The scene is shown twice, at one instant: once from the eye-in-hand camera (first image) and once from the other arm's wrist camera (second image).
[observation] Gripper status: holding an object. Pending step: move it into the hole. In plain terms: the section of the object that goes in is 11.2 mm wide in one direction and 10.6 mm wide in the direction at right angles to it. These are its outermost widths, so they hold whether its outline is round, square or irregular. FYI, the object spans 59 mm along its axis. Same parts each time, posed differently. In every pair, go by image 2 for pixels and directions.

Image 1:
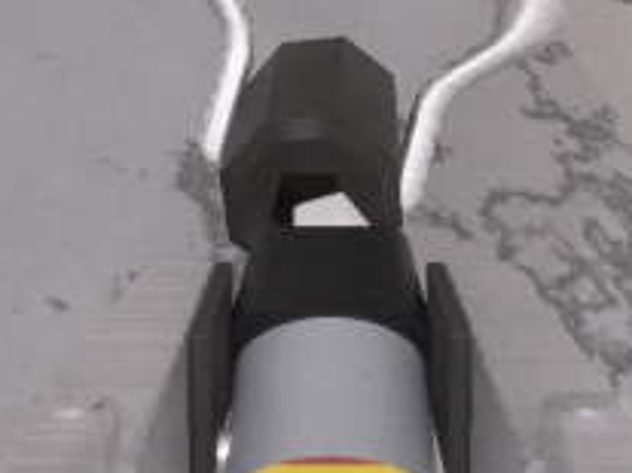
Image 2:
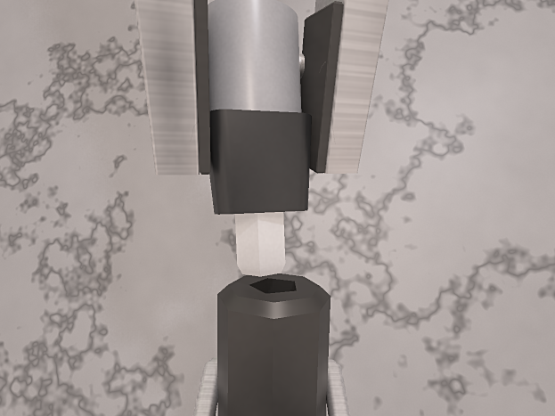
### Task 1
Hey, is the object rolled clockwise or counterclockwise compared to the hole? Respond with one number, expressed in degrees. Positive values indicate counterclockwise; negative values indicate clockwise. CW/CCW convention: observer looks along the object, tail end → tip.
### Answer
16
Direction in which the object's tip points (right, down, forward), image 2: [0.04, 1.00, 0.03]
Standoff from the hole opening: 3 mm

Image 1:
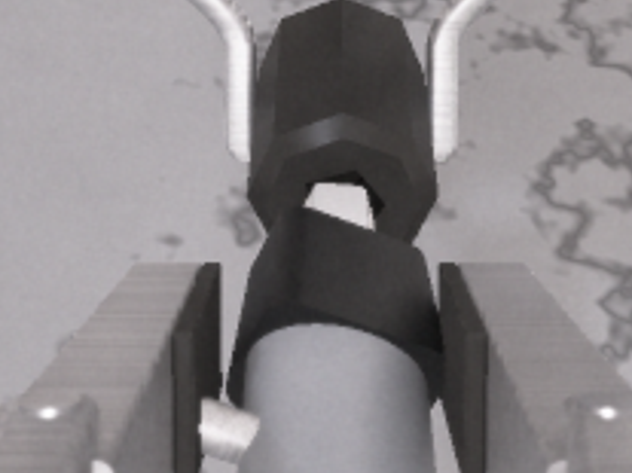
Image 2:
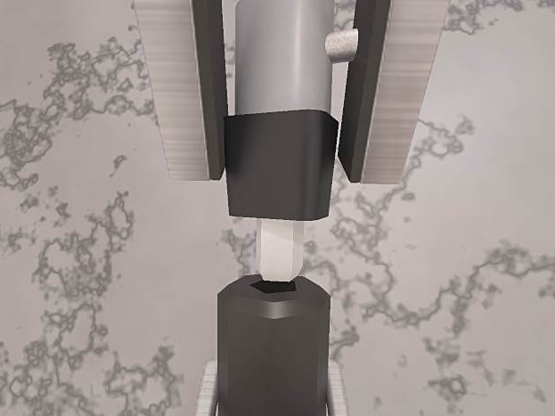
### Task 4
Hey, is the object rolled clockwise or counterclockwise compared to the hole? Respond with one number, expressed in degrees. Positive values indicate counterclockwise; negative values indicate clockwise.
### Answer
-24
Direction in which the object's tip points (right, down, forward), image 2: [-0.02, 0.99, 0.11]
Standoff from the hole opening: 3 mm

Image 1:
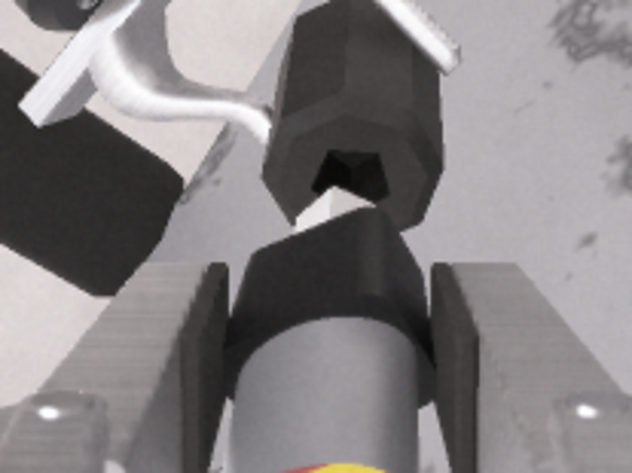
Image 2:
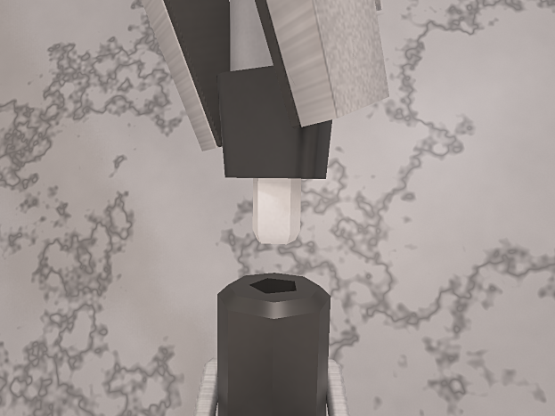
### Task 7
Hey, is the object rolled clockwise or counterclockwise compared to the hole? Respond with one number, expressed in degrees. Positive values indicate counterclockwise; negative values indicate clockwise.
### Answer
-23
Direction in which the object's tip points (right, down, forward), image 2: [-0.02, 0.99, 0.12]
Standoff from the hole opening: 11 mm

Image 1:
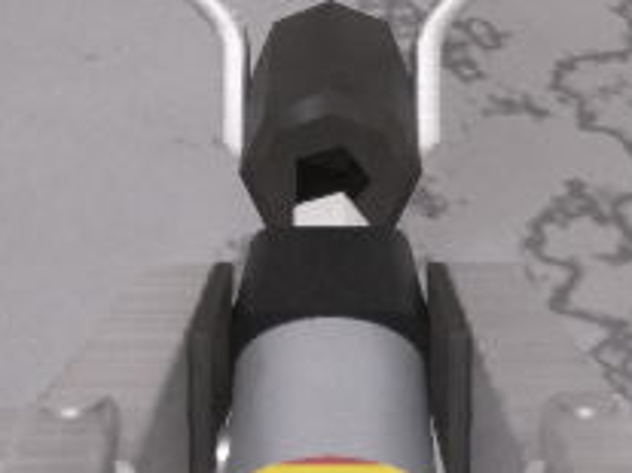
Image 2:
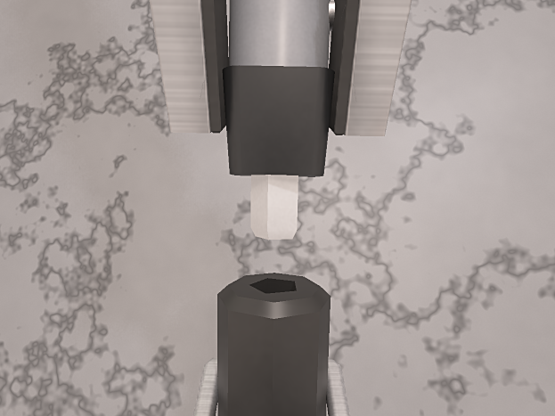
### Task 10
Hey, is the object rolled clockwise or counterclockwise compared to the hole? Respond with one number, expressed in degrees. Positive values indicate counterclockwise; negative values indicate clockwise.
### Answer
0
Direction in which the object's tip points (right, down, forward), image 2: [-0.02, 0.99, 0.11]
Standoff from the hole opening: 12 mm

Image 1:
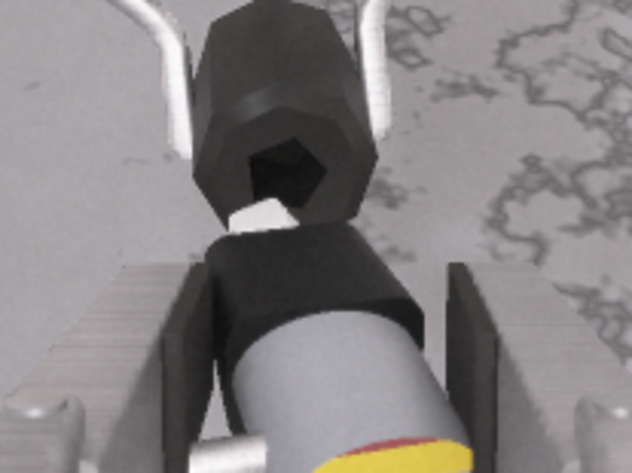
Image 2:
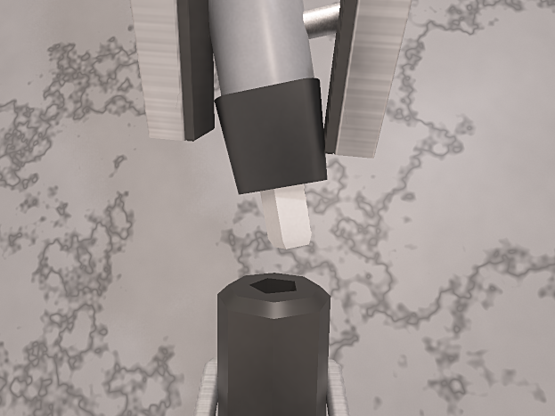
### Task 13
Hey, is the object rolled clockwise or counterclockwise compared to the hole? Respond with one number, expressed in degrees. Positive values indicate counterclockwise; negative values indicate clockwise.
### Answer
-6
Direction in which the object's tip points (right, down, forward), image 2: [0.17, 0.98, 0.11]
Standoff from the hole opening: 10 mm

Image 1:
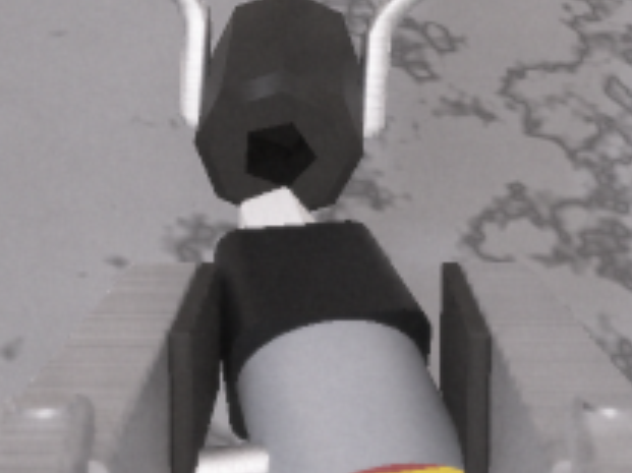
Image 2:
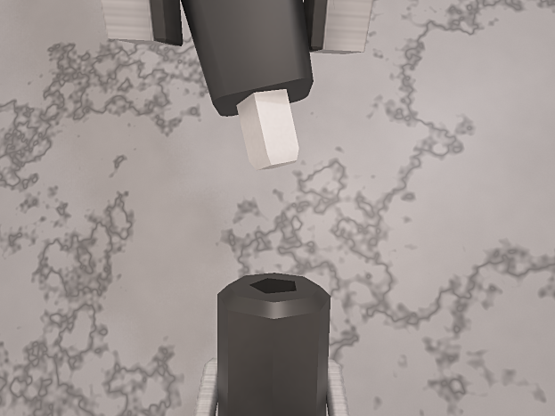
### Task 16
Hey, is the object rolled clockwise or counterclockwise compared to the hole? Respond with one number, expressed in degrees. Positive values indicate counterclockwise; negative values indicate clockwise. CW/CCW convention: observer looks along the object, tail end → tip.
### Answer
1
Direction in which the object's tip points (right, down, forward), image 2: [0.22, 0.97, 0.08]
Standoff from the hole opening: 28 mm
